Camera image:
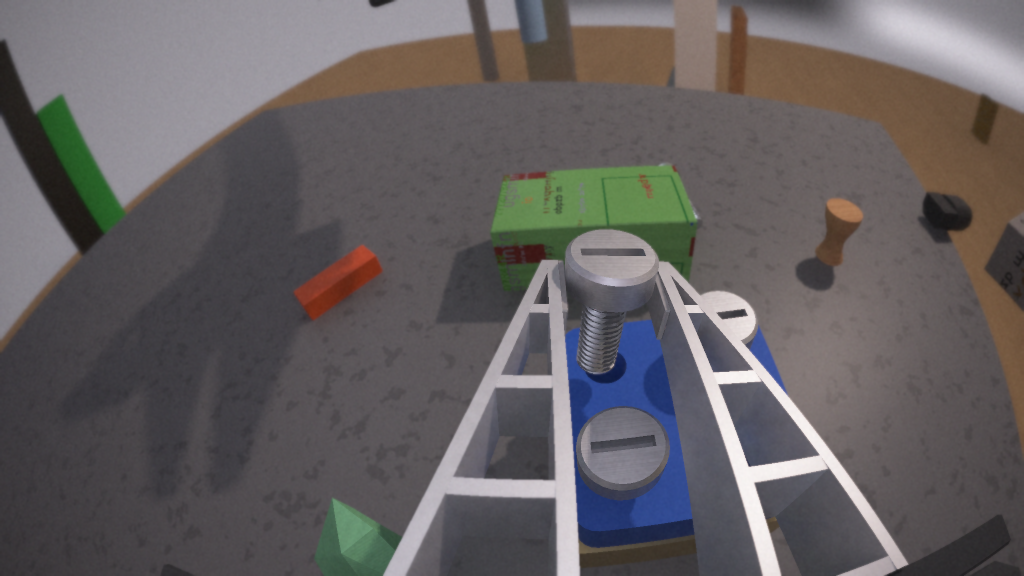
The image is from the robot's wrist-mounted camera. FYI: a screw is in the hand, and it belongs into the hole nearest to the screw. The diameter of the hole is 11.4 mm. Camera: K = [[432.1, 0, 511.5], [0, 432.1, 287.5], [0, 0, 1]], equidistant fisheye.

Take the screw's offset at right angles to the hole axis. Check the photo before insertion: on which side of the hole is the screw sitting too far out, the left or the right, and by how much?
The left, 2 mm

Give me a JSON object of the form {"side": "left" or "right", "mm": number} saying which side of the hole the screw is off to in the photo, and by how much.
{"side": "left", "mm": 2}

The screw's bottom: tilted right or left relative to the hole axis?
Left

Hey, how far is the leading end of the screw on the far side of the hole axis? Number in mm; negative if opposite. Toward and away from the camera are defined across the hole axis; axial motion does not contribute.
-4

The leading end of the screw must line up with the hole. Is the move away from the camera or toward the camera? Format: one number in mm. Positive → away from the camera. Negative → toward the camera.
4

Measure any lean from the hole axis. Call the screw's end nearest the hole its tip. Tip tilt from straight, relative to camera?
5.1° toward the camera.

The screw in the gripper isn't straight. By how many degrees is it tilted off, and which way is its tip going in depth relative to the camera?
5.1°, tip toward the camera

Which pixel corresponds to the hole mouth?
(605, 365)

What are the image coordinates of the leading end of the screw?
(595, 360)

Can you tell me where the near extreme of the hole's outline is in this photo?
(605, 383)

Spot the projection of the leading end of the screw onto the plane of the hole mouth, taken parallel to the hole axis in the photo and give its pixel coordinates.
(595, 377)

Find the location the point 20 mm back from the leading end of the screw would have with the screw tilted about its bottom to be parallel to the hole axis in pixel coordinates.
(594, 304)
